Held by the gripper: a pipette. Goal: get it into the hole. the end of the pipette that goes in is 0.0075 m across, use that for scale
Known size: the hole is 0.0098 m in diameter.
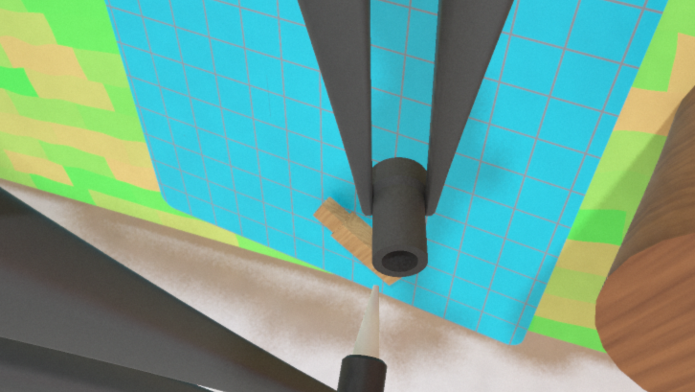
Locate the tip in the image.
(376, 285)
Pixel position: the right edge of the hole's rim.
(418, 261)
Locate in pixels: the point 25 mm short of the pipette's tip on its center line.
(362, 378)
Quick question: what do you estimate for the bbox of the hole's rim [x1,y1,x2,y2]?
[381, 250, 418, 271]
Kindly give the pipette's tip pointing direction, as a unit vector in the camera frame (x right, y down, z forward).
[0.14, -0.89, 0.43]
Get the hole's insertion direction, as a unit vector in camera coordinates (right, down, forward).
[0.00, -0.77, 0.64]
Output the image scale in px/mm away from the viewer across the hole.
2.2
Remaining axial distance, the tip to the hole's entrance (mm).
3 mm
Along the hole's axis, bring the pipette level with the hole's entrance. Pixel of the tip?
(376, 277)
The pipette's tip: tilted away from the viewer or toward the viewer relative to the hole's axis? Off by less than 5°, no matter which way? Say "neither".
toward
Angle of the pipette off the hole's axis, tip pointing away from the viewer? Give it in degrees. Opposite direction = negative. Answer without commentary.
-14
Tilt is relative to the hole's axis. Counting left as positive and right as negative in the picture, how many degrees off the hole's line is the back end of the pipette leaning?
8°
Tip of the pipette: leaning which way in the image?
Right
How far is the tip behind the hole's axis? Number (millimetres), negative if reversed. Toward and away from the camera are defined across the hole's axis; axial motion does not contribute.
8
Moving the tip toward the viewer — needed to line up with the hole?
yes
